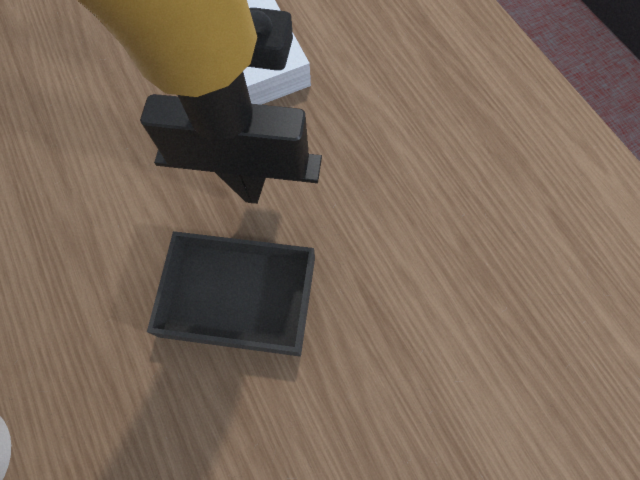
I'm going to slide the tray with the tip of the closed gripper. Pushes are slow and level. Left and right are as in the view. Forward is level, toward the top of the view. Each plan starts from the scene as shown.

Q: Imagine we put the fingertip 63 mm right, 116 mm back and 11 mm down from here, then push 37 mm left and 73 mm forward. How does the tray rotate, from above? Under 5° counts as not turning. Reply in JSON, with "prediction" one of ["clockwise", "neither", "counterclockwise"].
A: {"prediction": "counterclockwise"}

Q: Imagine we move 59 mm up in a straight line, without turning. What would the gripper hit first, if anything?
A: Nothing

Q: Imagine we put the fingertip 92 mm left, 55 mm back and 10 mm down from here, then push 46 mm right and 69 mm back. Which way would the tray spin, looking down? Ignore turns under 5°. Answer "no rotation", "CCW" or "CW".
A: CCW

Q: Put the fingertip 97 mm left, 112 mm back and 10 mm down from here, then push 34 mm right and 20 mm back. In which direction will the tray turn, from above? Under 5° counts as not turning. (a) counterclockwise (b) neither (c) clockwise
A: a

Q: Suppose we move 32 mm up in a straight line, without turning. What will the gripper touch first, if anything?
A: Nothing
